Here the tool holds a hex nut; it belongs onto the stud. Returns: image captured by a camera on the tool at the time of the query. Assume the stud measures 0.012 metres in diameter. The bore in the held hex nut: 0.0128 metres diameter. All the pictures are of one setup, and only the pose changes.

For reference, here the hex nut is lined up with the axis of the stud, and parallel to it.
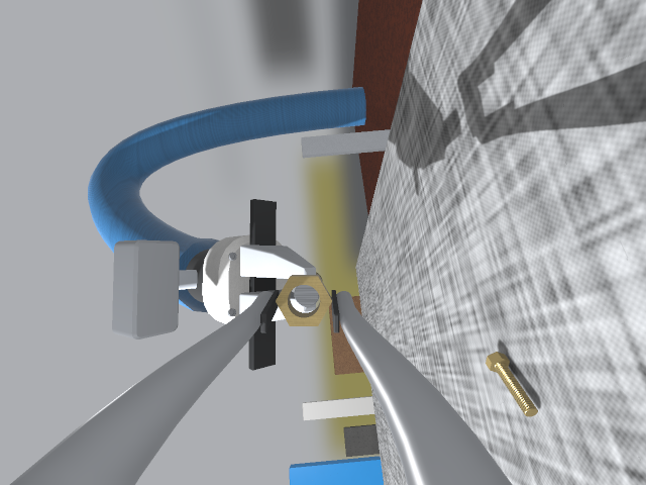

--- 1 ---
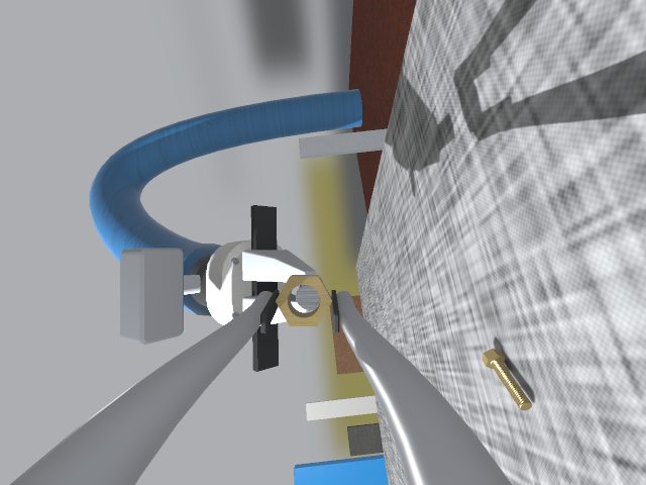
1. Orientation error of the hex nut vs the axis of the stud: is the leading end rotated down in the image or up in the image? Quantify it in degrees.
0 degrees
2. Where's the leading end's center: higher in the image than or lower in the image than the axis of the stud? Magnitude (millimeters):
higher, 2.2 mm
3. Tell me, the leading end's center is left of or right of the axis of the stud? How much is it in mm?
left, 0.2 mm
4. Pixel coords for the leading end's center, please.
[305, 297]
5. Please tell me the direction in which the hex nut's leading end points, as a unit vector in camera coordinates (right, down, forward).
[0.00, 0.04, 1.00]

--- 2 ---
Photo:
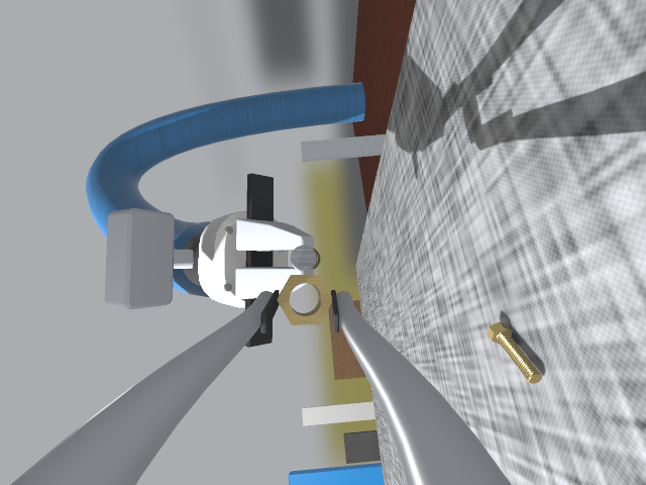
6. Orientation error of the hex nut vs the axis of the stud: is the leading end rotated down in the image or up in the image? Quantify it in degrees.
down, 2 degrees
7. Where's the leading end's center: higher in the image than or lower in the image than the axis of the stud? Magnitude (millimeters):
lower, 16.7 mm
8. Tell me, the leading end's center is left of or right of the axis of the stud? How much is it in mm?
right, 0.6 mm
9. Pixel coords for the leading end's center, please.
[303, 297]
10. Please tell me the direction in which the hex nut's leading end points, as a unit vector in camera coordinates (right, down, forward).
[-0.14, 0.10, 0.98]

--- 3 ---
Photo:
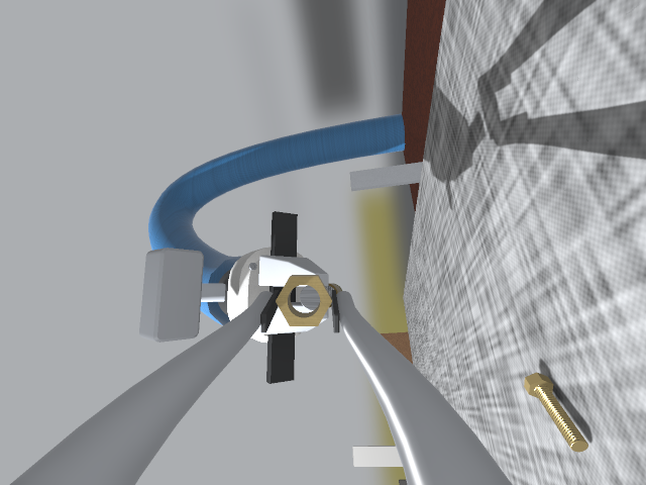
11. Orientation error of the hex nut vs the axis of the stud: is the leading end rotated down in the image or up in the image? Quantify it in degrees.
up, 6 degrees
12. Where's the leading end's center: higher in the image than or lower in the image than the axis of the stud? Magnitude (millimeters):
lower, 0.1 mm
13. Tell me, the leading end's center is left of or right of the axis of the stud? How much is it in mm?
left, 1.5 mm
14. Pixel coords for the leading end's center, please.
[305, 297]
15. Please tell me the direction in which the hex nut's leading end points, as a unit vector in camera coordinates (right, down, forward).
[0.00, 0.04, 1.00]

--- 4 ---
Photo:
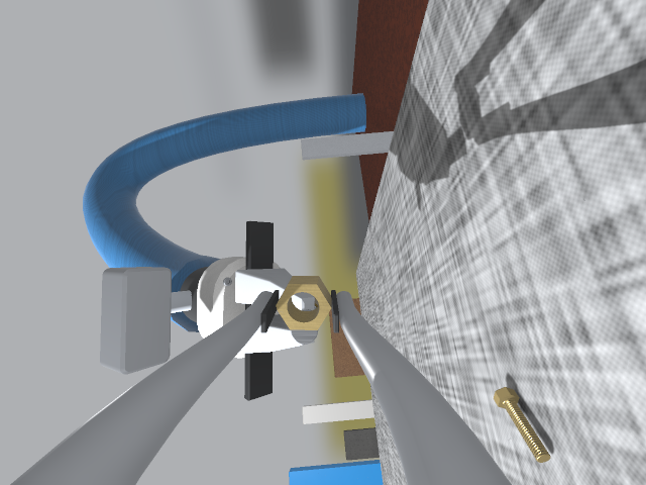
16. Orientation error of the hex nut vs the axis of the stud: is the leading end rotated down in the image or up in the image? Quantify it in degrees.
up, 15 degrees
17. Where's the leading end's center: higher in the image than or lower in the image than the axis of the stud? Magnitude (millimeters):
higher, 14.7 mm
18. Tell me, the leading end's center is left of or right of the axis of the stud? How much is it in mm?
right, 1.0 mm
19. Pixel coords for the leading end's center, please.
[306, 297]
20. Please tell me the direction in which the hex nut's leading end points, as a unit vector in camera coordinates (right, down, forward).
[0.07, -0.22, 0.97]

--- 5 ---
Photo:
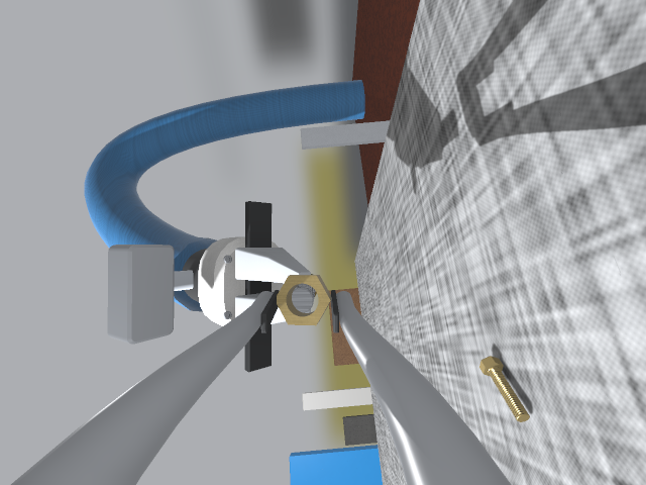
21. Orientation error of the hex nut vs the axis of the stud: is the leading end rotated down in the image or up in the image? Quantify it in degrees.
down, 4 degrees
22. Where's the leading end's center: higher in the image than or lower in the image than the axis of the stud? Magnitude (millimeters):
higher, 3.3 mm
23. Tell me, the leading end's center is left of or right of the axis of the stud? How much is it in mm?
right, 3.3 mm
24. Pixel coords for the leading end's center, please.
[306, 297]
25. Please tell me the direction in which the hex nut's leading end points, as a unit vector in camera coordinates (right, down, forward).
[0.11, 0.08, 0.99]

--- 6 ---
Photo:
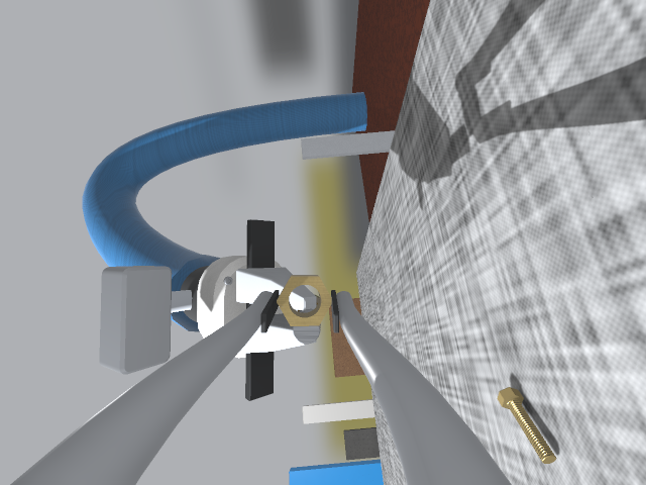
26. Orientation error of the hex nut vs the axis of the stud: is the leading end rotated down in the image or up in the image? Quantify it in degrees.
0 degrees
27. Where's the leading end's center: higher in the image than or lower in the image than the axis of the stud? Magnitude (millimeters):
higher, 13.9 mm
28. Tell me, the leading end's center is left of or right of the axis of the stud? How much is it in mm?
left, 0.9 mm
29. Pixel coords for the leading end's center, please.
[304, 297]
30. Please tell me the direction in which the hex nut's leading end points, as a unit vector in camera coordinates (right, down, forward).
[-0.09, 0.04, 1.00]

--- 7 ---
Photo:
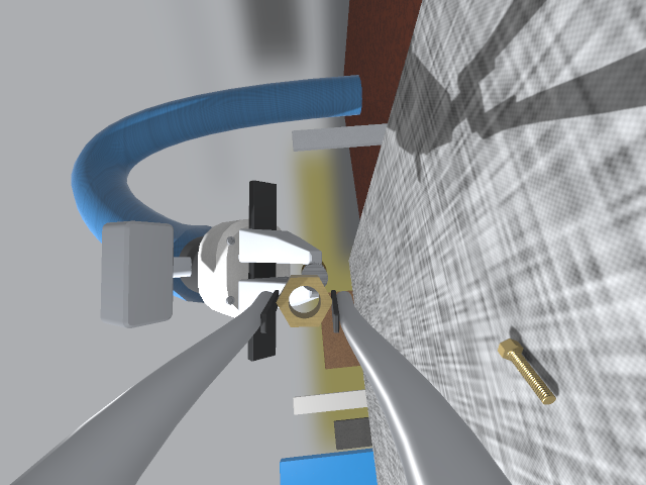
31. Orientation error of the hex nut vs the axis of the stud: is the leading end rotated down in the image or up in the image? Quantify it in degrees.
up, 1 degree
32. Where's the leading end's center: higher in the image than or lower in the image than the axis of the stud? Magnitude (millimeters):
lower, 8.2 mm
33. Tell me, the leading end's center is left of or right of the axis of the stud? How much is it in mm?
left, 4.3 mm
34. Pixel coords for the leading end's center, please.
[304, 297]
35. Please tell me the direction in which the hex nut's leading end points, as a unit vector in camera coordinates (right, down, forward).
[-0.09, 0.00, 1.00]
